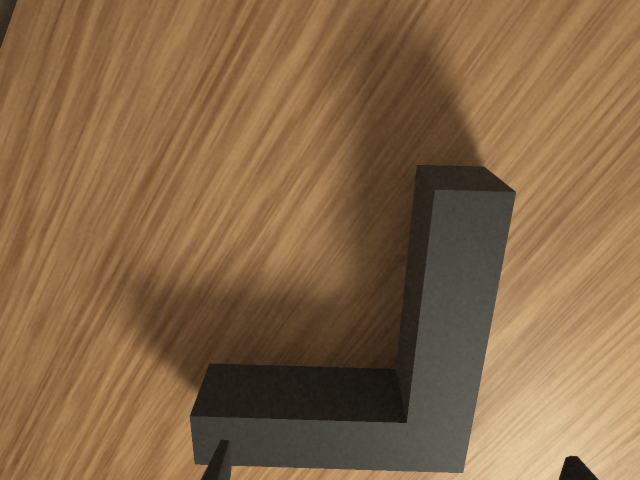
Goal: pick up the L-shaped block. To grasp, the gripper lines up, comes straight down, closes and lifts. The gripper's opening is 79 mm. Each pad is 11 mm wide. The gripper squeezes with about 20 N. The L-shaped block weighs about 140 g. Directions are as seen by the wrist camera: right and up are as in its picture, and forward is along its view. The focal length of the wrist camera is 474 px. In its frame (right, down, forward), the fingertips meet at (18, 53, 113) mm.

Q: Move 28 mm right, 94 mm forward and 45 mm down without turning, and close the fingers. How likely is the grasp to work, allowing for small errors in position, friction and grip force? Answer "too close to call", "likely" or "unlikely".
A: unlikely
